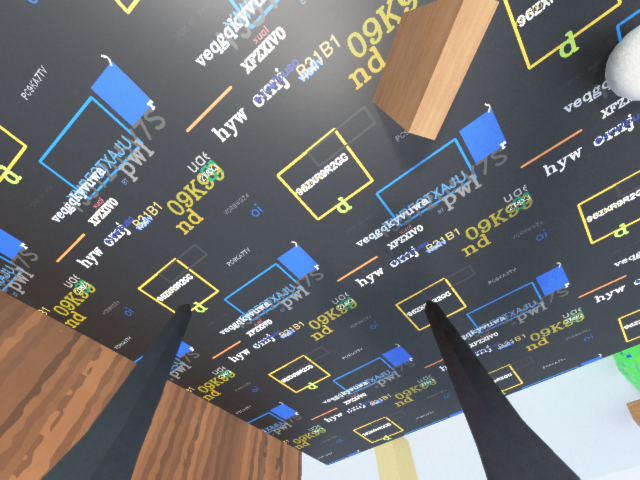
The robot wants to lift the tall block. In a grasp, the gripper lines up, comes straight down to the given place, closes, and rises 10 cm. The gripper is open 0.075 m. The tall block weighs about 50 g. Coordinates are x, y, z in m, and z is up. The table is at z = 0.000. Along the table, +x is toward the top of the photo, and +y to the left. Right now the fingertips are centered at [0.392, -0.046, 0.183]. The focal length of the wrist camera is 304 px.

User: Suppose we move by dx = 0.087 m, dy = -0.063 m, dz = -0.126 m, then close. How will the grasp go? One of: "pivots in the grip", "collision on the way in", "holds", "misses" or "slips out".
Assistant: holds

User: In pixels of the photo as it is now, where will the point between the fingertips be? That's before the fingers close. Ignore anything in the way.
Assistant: [427, 9]
